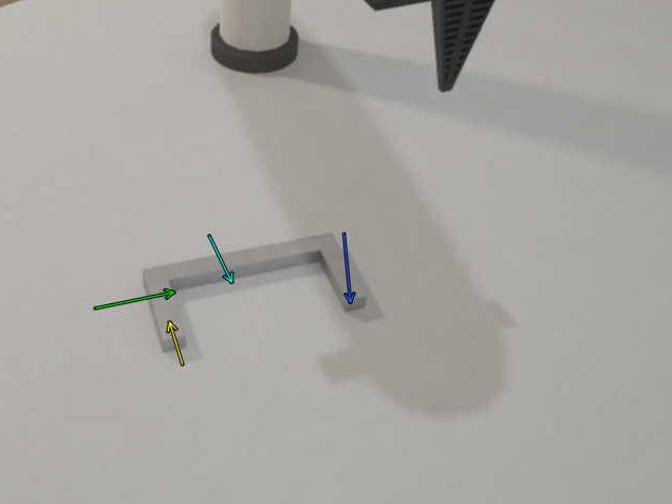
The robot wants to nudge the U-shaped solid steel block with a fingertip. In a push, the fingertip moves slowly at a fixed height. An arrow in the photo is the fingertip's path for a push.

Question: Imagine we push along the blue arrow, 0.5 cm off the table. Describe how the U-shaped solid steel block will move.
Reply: It slides, and turns clockwise by about 10° (seen from above).
